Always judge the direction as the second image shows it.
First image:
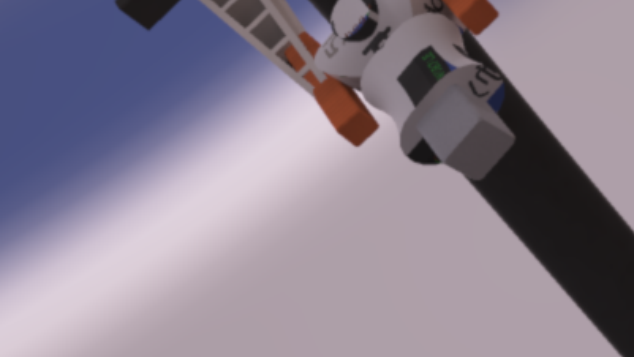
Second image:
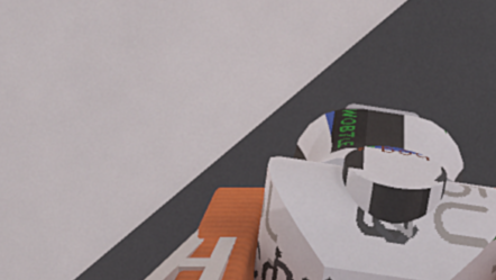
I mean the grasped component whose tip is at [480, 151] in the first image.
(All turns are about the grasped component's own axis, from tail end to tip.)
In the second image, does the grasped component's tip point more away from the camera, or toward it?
away

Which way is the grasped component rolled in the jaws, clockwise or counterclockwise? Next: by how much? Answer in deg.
clockwise, 9°

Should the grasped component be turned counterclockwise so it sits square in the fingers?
yes
